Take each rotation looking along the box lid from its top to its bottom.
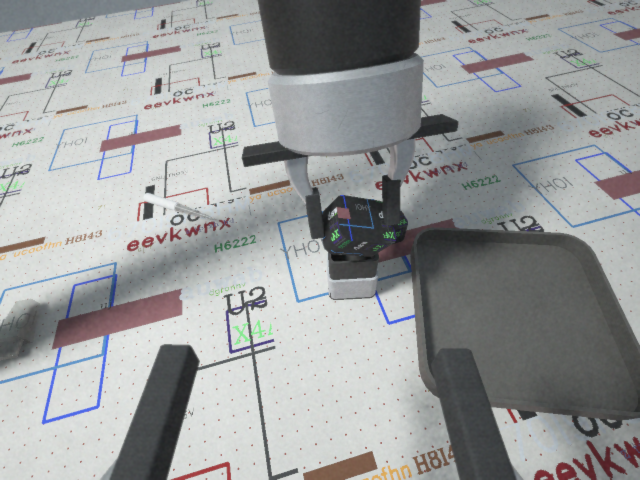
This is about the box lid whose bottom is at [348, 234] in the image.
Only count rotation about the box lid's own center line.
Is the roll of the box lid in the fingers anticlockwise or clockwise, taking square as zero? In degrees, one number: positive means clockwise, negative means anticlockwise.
3.7
